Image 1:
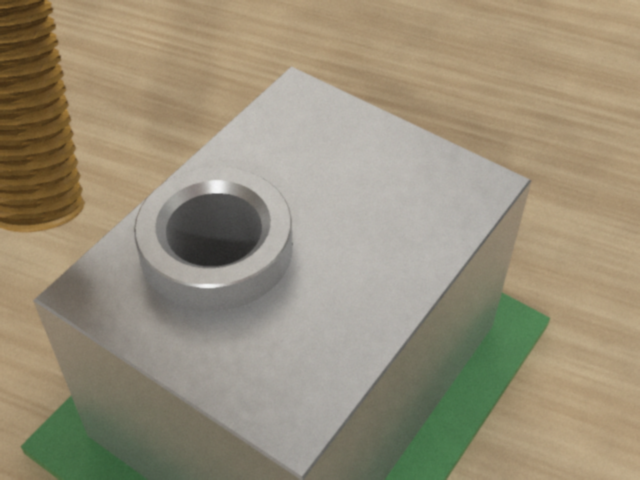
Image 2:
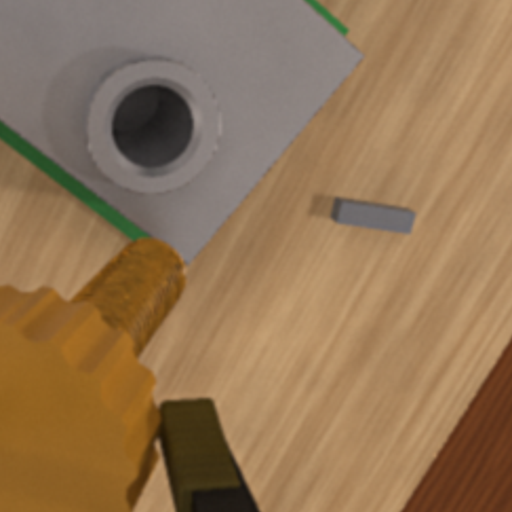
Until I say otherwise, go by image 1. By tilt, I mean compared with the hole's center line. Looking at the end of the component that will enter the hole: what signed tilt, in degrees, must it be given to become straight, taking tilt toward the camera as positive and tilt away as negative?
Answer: -22°

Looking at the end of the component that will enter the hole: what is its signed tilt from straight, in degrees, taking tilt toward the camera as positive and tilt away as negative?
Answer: 22°

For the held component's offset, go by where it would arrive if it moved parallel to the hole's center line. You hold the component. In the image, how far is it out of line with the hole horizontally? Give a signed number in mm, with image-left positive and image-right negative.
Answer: +35.5 mm
